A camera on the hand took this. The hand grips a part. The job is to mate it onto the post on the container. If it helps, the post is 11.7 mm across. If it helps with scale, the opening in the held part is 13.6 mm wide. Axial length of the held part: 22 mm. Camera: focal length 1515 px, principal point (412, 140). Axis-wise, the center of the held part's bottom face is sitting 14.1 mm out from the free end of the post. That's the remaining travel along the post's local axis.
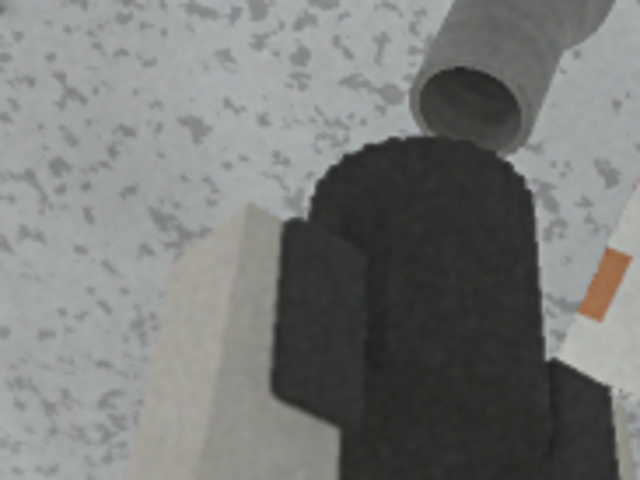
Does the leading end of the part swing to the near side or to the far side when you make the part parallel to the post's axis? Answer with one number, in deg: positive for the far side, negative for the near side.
2
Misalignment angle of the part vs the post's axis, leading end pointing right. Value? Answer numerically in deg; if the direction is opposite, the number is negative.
-19
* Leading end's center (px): (421, 212)
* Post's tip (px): (469, 111)
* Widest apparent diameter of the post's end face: 130 px
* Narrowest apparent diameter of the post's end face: 100 px
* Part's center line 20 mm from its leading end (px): (423, 418)
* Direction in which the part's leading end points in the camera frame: [0.00, -0.73, 0.69]
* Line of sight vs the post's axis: 40°
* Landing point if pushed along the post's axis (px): (467, 112)
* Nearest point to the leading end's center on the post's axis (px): (424, 211)
